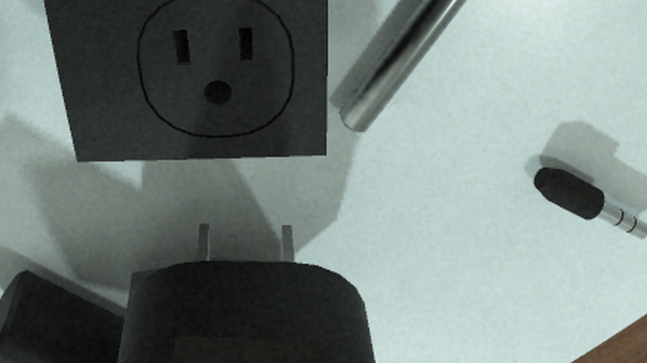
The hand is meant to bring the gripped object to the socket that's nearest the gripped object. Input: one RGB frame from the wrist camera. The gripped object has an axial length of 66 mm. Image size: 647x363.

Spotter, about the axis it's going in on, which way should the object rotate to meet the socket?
Counterclockwise
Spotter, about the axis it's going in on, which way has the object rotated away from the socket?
Clockwise
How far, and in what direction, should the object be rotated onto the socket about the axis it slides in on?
4 degrees counterclockwise
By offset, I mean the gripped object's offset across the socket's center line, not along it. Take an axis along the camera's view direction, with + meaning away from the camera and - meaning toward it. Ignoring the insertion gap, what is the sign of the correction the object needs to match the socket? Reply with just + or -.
-
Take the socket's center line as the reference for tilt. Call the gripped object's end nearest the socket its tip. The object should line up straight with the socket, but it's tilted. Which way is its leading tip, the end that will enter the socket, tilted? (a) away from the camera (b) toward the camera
a
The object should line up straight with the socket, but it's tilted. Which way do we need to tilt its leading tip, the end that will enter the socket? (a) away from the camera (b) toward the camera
b
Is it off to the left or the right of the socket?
right
